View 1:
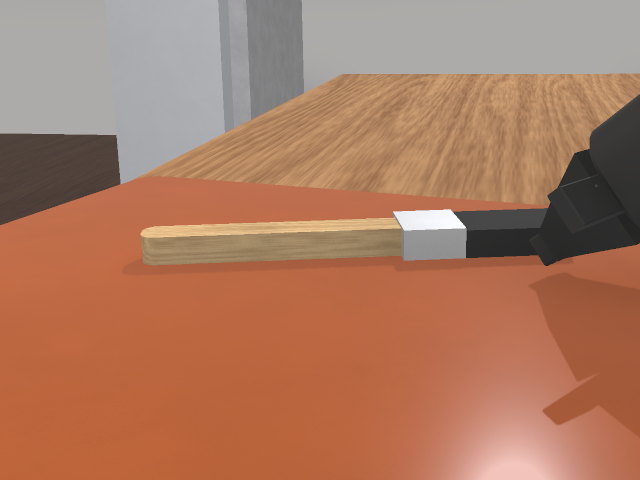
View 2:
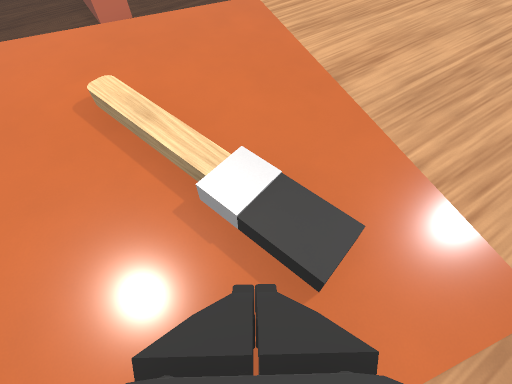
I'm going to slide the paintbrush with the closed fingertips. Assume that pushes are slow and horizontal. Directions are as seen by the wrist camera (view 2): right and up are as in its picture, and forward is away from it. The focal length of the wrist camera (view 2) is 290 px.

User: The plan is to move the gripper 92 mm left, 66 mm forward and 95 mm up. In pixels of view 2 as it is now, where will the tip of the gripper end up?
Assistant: [103, 101]

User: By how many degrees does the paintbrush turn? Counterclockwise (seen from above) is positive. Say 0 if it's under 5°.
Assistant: 0

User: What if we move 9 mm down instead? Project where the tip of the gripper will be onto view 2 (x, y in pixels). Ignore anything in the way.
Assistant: [254, 322]
